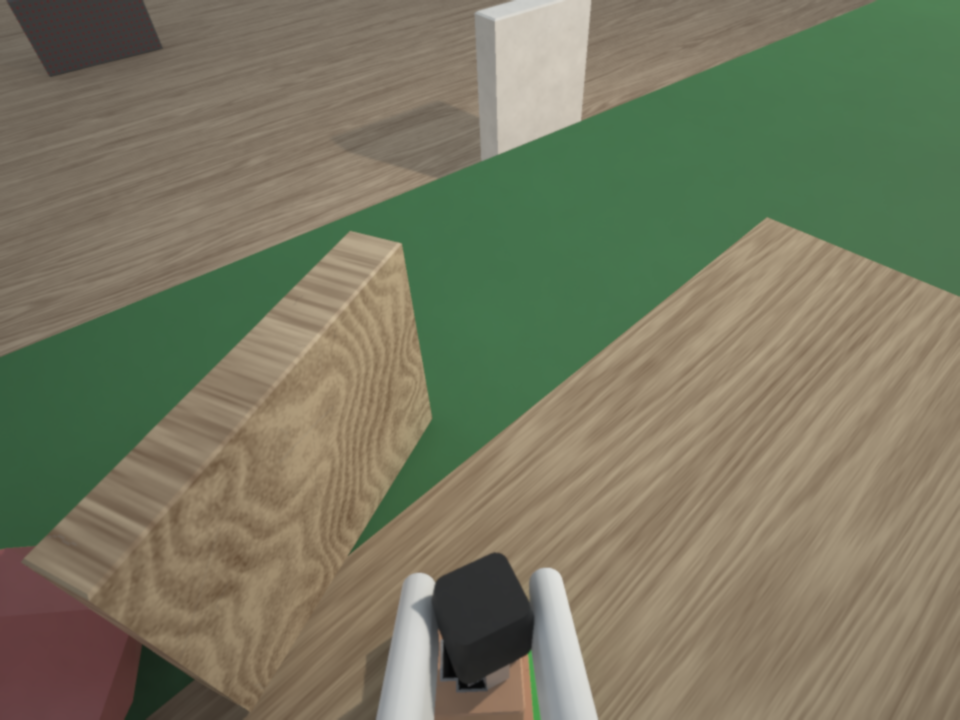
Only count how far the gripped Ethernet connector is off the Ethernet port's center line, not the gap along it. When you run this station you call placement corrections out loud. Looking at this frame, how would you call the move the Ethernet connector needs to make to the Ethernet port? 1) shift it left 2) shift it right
1

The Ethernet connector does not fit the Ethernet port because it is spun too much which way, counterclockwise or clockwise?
counterclockwise

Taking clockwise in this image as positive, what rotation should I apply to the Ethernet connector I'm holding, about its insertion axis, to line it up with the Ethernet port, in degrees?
+23°

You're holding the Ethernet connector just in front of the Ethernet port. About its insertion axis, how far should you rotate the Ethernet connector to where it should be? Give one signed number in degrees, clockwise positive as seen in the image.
+23°
